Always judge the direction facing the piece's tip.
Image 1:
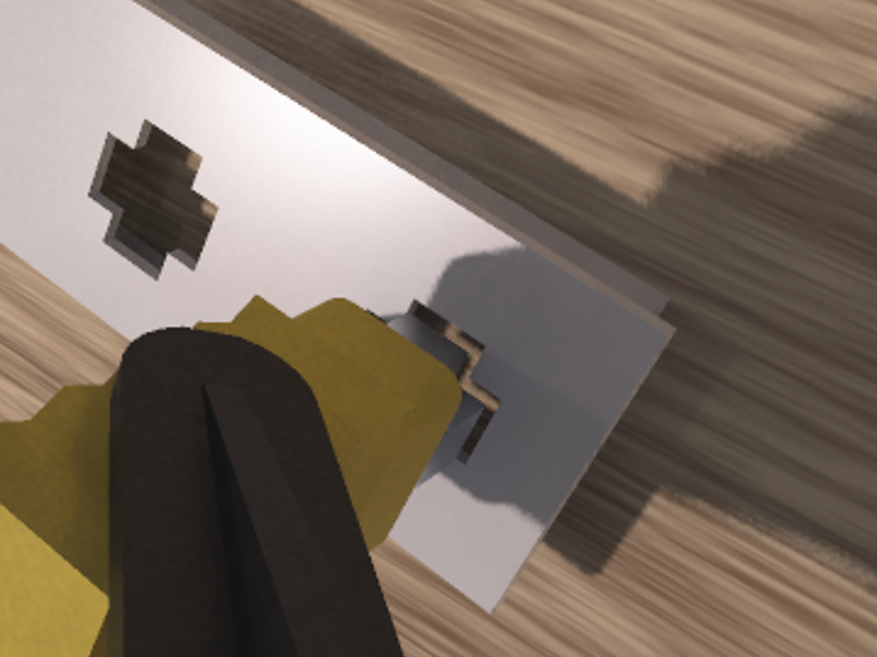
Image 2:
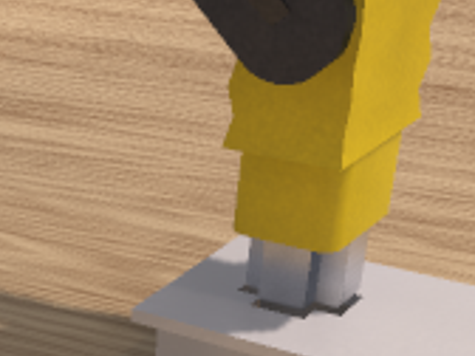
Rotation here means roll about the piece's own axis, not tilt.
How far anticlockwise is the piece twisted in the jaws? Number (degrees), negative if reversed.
3
